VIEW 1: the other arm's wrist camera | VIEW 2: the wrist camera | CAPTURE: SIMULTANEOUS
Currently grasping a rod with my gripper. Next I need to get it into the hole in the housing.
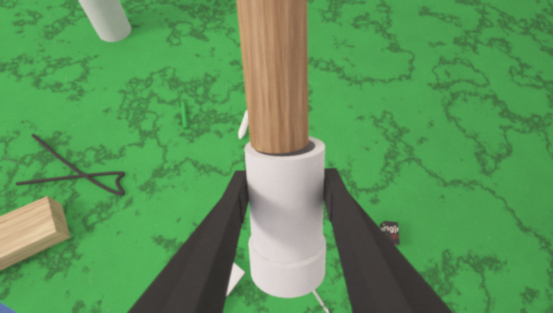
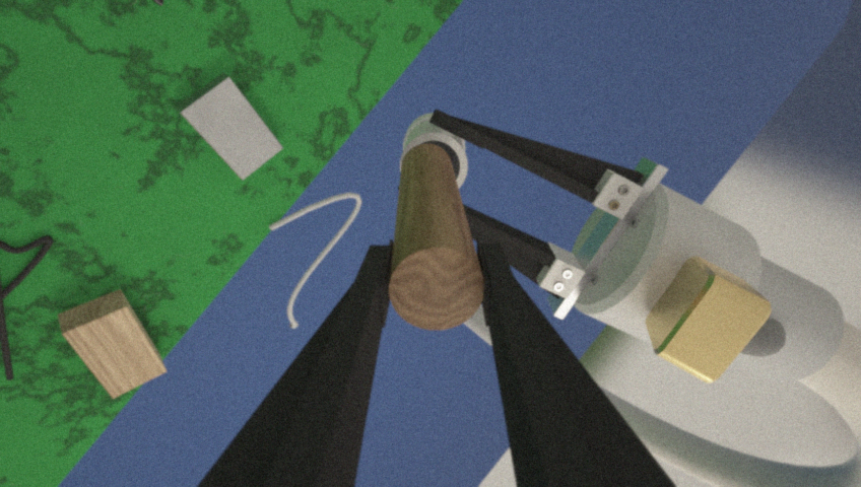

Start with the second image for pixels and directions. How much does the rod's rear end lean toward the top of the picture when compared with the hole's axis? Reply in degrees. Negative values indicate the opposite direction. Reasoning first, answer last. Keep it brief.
Leading end at (426, 168)
50 mm back along its center line: (429, 208)
If it were straight, that would be at (423, 203)
The difference has a component of 5.7 px toward the bottom of the picture
At about 2.77 px/mm, that's 5.7 / 2.77 = 2.1 mm
Its rear end leans asin(2.1 / 50) = 2° that way, so its leading end points toward the top of the picture
Final answer: -2
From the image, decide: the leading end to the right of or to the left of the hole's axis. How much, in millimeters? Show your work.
Leading end at (426, 168), hole at (433, 167)
Gap along the axis ≈ 0.8 mm
Pushed straight in, it lands at (426, 168)
Its miss has a component of 7.0 px left
Scale that way ≈ 2.24 px/mm
Offset = 7.0 / 2.24 = 3.1 mm
Final answer: 3.1 mm left
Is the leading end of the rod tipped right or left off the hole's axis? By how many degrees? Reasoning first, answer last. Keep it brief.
Leading end at (426, 168)
50 mm back along its center line: (429, 208)
If it were straight, that would be at (423, 203)
The difference has a component of 6.2 px right
At about 2.9 px/mm, that's 6.2 / 2.9 = 2.1 mm
Its rear end leans asin(2.1 / 50) = 2° that way, so its leading end points left
Final answer: 2° left
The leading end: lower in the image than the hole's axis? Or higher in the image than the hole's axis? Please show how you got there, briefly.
Leading end at (426, 168), hole at (433, 167)
Gap along the axis ≈ 0.8 mm
Pushed straight in, it lands at (426, 168)
Its miss has a component of 1.4 px toward the bottom of the picture
Scale that way ≈ 2.21 px/mm
Offset = 1.4 / 2.21 = 0.6 mm
Final answer: Lower
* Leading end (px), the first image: (279, 141)
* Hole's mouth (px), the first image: (284, 145)
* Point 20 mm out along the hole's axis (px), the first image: (283, 92)
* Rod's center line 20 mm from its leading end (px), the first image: (276, 90)
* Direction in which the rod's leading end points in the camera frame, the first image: [0.05, 0.91, 0.41]
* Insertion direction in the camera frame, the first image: [0.03, 0.93, 0.36]
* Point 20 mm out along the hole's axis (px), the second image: (433, 178)
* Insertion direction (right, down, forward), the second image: [0.01, -0.39, 0.92]
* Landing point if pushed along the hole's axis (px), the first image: (279, 143)
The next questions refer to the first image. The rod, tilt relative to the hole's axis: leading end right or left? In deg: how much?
1° right
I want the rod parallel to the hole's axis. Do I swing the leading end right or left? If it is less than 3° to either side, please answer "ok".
ok
